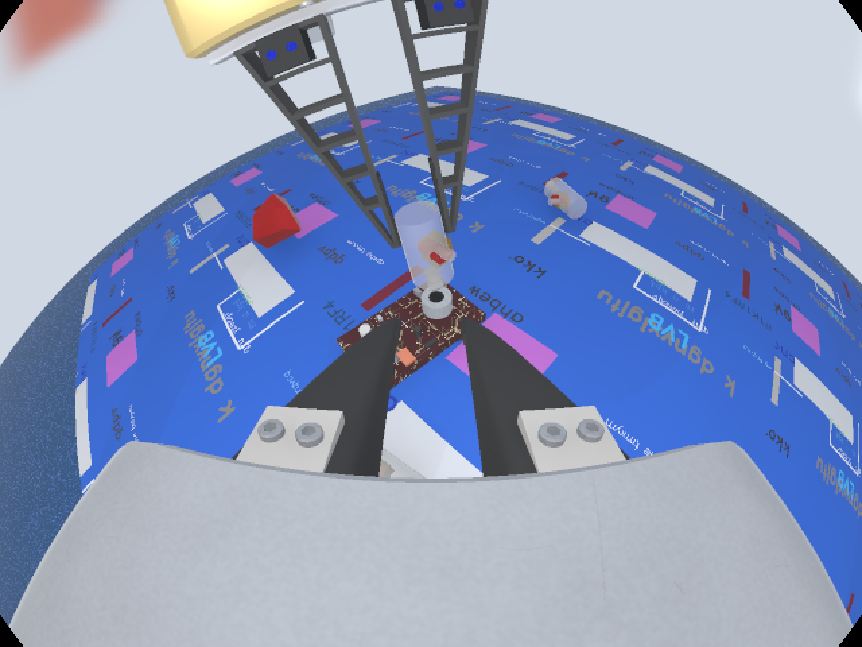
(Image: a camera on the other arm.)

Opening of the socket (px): [436, 296]
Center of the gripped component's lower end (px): [435, 286]
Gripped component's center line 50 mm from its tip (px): [418, 218]
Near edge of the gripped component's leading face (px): [436, 291]
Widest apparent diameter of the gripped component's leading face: 14 px
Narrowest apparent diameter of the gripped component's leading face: 10 px
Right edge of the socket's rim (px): [443, 296]
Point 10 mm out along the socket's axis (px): [435, 285]
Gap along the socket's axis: 1.17 cm
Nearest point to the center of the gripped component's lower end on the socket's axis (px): [435, 283]
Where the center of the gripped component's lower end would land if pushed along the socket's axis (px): [437, 299]
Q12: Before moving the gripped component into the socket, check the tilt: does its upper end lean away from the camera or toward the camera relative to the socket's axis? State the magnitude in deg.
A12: 0°
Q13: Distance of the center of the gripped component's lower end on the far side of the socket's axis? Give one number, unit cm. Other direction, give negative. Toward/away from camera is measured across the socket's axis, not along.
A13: -0.21
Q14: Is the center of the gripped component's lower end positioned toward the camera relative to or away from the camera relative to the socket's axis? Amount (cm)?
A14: Toward, 0.21 cm
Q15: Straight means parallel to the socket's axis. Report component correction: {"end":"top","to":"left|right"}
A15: {"end":"top","to":"right"}
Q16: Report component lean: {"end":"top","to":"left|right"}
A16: {"end":"top","to":"left"}
